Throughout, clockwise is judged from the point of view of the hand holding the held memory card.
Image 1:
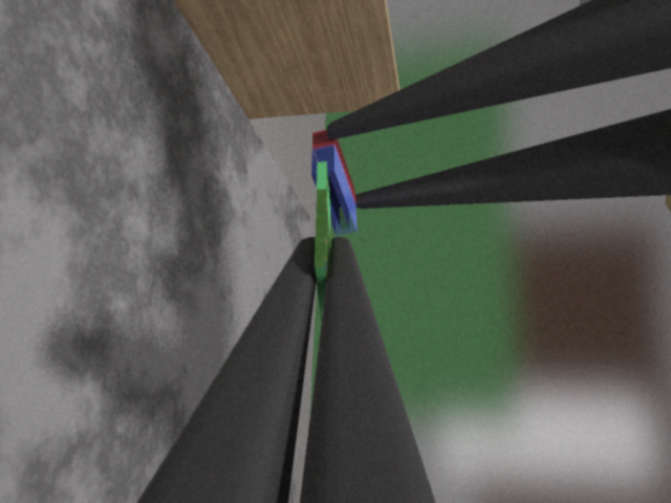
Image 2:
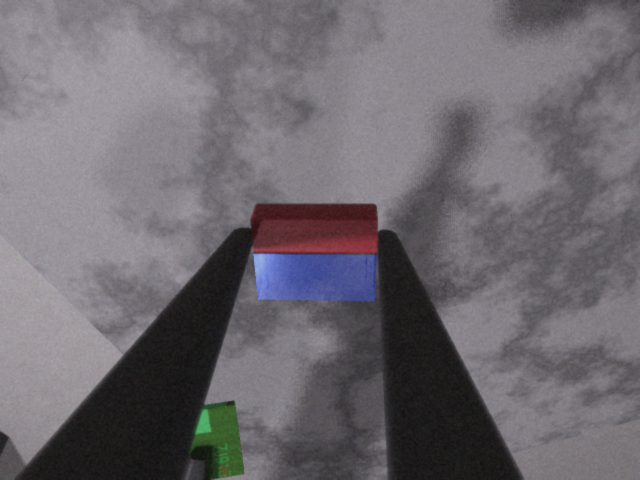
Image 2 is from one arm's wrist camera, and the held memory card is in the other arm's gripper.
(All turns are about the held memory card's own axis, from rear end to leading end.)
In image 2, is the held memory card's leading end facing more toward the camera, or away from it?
Toward
